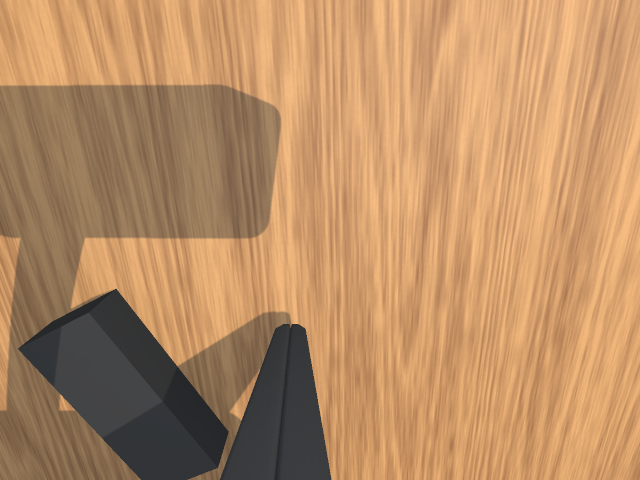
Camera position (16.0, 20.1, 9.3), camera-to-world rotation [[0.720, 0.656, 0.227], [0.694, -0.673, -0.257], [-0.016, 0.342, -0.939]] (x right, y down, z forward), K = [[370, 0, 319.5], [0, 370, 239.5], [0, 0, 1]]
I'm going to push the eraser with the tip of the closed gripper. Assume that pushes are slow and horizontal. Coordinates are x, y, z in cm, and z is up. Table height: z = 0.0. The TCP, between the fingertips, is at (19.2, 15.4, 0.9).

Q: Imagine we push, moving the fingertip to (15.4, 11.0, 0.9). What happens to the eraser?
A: It slides, and turns counterclockwise by about 25° (seen from above).

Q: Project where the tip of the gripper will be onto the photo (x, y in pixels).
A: (80, 344)

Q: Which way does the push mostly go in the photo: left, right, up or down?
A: left

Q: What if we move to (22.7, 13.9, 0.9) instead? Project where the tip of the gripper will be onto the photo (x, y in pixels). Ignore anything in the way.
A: (344, 432)
